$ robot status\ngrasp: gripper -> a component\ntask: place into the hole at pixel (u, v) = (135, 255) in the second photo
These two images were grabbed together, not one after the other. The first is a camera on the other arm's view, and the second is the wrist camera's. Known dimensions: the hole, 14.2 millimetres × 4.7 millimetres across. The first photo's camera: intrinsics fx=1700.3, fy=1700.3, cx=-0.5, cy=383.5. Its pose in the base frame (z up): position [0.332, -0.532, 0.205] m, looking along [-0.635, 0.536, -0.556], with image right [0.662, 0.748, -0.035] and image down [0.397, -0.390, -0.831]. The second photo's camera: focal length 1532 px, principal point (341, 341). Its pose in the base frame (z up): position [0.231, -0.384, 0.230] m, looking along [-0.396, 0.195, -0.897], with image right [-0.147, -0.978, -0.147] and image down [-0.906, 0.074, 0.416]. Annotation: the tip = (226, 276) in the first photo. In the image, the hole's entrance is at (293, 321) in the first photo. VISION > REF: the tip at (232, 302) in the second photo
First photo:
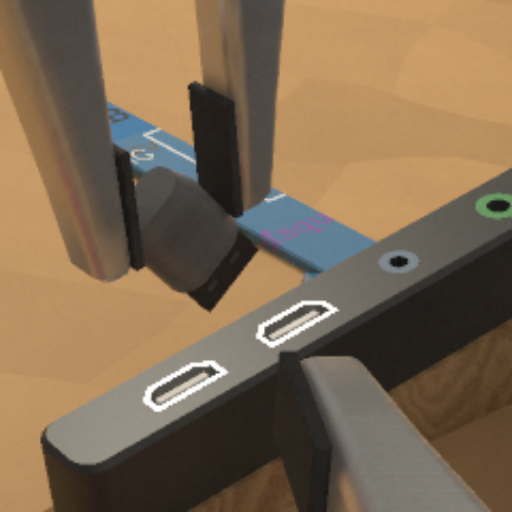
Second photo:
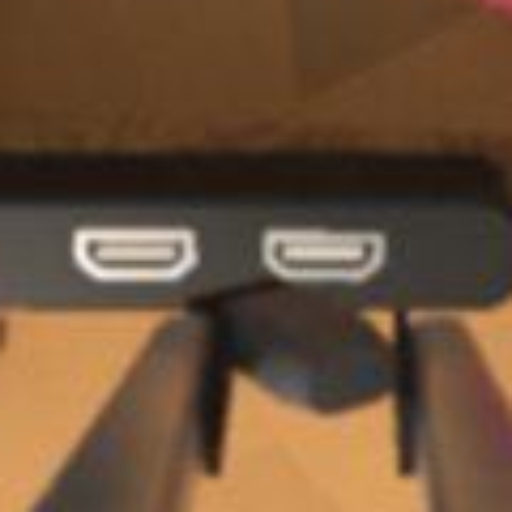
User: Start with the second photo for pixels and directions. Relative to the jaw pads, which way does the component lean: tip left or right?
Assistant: left

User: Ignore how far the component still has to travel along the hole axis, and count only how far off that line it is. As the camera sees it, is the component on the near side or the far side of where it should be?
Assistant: the near side

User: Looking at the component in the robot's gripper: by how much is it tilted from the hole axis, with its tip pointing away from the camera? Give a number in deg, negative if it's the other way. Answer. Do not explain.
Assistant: 11

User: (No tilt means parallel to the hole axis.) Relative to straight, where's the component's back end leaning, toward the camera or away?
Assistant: It's leaning toward the camera.

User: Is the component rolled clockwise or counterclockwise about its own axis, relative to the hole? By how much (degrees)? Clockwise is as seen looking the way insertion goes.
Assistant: 0 degrees
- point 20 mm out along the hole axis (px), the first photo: (287, 232)
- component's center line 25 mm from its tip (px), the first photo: (155, 210)
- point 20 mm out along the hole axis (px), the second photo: (116, 312)
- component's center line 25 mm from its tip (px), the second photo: (337, 368)
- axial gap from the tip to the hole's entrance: 18.4 mm
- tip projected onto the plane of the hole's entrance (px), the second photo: (241, 249)
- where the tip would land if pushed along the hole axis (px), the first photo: (234, 357)

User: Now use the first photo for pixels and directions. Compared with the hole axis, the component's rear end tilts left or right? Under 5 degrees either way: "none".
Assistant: left
